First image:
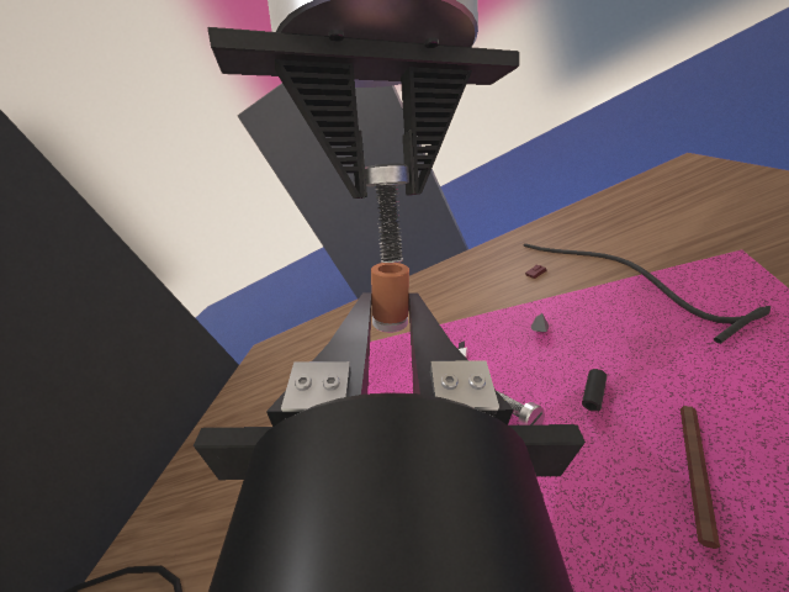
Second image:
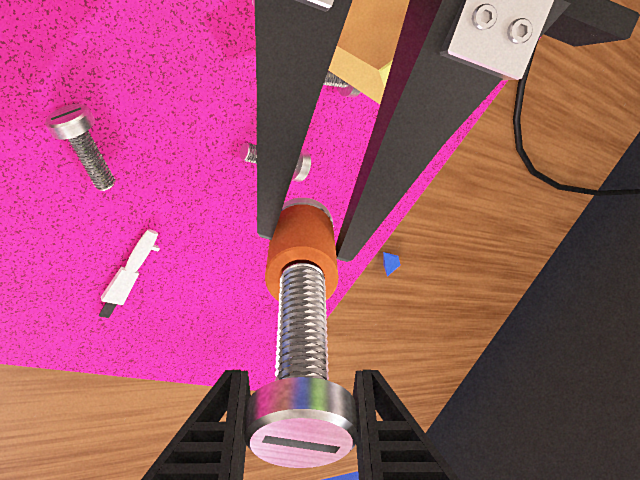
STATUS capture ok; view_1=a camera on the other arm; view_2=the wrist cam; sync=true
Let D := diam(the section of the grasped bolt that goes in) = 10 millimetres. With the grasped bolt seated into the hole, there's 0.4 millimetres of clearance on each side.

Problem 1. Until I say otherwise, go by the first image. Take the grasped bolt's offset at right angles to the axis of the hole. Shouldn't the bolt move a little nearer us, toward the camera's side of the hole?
No

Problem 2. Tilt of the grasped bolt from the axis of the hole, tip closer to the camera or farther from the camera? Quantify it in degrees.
12° closer

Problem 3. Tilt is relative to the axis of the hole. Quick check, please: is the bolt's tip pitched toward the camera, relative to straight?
Yes

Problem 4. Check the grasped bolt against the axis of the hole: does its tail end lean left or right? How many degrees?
4° left
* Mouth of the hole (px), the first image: (390, 268)
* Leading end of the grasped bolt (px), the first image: (392, 261)
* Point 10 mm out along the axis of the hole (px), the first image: (390, 247)
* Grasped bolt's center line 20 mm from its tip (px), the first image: (388, 213)
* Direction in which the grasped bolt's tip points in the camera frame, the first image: [0.07, 0.97, 0.24]
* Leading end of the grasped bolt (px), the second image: (302, 277)
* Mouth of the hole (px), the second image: (301, 279)
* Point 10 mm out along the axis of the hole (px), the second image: (301, 304)
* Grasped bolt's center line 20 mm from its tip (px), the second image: (302, 352)
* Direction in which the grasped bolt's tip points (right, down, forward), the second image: [-0.02, -0.66, 0.75]
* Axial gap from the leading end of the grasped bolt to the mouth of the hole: 5 mm
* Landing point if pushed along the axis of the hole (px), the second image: (302, 266)
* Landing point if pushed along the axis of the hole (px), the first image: (392, 271)

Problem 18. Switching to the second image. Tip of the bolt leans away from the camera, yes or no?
No

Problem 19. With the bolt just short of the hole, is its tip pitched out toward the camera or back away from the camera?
Out toward the camera
